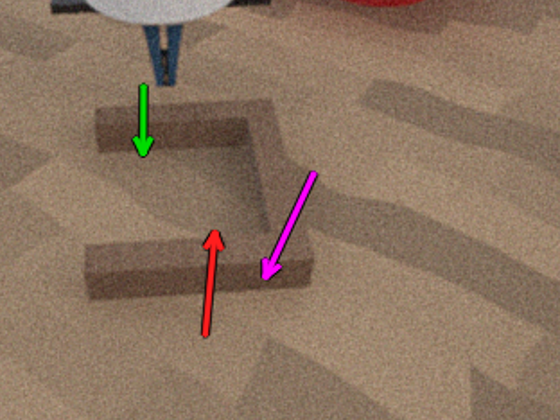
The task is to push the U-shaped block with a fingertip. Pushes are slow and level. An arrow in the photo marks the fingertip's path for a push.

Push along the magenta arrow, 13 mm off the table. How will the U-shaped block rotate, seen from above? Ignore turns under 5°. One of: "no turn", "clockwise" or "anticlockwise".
clockwise
